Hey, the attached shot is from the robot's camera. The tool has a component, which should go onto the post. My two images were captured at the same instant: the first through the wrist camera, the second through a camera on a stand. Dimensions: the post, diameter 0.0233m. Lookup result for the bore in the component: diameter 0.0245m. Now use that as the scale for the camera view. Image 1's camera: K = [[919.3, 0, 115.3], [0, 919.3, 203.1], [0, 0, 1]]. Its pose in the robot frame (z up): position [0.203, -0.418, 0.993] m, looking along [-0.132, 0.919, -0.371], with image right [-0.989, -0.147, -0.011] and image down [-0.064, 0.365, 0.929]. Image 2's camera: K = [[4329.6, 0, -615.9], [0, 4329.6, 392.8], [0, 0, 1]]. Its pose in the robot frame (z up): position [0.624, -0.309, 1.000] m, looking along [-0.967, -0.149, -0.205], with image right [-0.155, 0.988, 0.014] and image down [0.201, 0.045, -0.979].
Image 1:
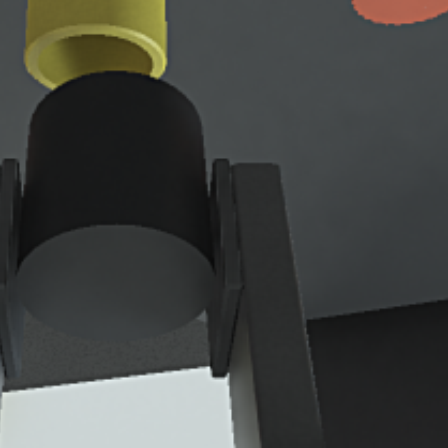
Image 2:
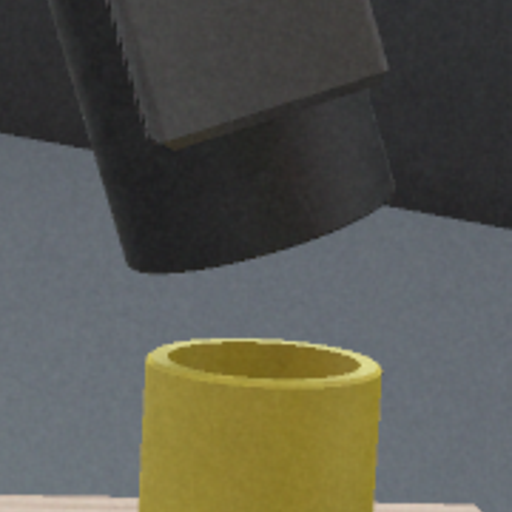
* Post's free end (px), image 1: (95, 65)
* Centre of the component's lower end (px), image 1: (115, 135)
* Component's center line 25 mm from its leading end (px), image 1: (115, 260)
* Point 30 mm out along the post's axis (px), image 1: (91, 236)
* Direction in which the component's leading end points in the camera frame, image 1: [0.00, -0.76, 0.65]
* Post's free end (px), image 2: (263, 360)
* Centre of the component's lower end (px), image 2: (260, 227)
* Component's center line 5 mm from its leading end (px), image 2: (246, 180)
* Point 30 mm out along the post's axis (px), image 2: (280, 63)
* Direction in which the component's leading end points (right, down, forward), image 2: [0.31, 0.93, 0.18]
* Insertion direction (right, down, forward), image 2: [-0.01, 0.98, 0.21]
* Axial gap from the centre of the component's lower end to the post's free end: 12.9 mm
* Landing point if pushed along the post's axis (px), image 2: (253, 353)
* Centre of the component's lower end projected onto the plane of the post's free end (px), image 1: (116, 64)
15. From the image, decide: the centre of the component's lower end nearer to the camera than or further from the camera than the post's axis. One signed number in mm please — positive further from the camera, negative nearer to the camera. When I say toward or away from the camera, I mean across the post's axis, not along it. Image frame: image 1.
-0.4
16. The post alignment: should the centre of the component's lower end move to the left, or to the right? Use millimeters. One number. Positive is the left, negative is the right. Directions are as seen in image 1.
3.5
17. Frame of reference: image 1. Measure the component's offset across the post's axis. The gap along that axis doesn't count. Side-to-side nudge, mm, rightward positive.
-3.5 mm
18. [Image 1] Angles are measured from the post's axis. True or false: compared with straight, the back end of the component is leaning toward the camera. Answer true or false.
true
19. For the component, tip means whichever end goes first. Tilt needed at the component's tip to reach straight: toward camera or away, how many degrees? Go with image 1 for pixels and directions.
Toward, 19°
